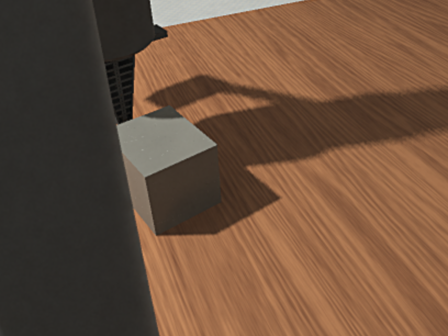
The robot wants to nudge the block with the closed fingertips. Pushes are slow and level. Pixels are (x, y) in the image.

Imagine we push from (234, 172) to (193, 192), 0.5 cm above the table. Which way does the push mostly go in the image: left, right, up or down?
left

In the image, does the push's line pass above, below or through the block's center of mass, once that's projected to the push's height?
Below it

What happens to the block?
It slides, and turns clockwise by about 15° (seen from above).
